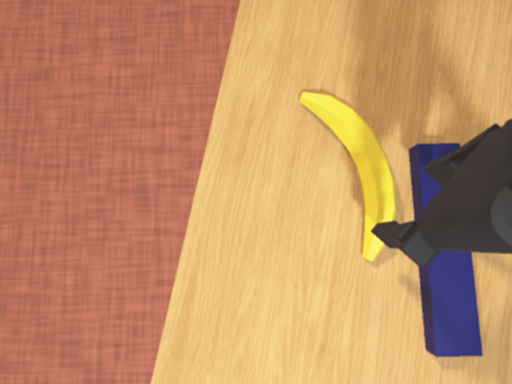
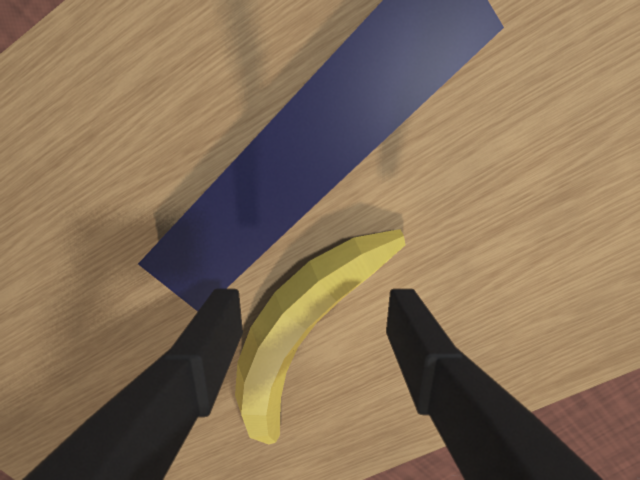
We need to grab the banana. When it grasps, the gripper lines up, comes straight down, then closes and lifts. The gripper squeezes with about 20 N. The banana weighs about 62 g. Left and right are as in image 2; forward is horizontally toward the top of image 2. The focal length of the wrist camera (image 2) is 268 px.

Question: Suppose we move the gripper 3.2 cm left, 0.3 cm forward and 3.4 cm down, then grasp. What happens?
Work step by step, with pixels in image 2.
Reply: Open fingertips: (193, 266) and (304, 266)
Their height above the table: 1.5 cm
Way in: a finger hits the banana at (306, 291).
Answer: A finger hits the banana on the way in.

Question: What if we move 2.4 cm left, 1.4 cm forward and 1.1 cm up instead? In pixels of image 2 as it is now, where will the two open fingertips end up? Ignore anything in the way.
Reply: (150, 294) and (324, 294)

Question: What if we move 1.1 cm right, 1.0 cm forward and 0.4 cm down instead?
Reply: (271, 280) and (415, 280)

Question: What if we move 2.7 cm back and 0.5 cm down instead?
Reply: (250, 363) and (379, 362)
